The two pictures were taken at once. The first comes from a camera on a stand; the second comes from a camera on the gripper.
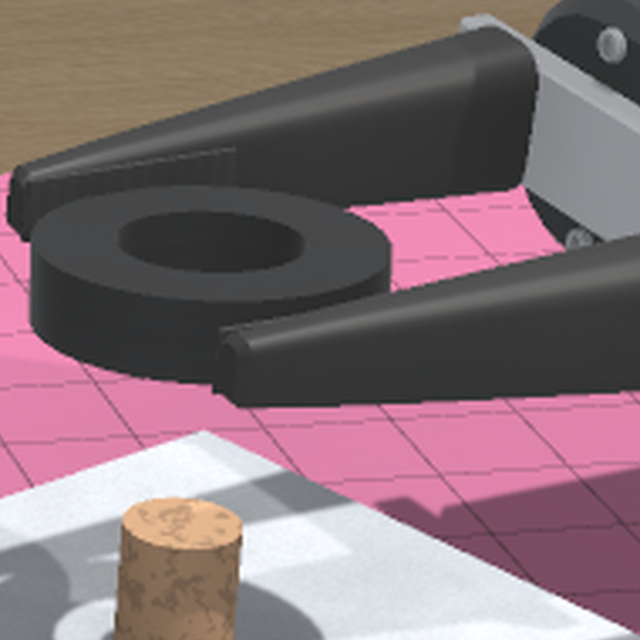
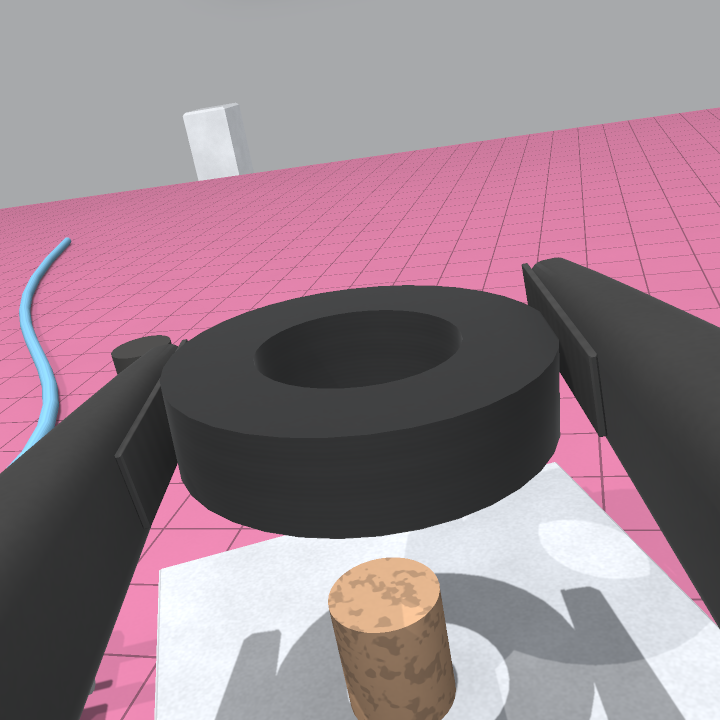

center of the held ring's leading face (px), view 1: (207, 323)
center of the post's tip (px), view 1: (182, 523)
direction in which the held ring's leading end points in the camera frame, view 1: [0.00, 0.94, 0.34]
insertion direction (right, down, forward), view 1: [-0.03, 0.92, 0.39]
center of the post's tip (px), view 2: (383, 592)
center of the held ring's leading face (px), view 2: (367, 429)
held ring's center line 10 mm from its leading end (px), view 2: (358, 358)
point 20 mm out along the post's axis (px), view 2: (361, 477)
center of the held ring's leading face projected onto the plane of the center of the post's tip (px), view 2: (399, 603)
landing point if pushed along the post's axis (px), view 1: (191, 513)
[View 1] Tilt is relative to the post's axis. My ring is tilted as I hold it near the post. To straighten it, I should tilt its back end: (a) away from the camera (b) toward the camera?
b
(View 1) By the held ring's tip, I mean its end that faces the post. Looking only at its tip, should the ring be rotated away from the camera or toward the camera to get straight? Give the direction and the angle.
Away from the camera, 3°
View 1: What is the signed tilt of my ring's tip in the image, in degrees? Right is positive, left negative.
2°
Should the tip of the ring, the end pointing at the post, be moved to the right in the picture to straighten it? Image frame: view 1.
No
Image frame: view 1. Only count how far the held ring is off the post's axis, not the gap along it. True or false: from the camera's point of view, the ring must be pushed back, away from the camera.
False
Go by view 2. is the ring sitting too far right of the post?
yes
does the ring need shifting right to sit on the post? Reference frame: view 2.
no
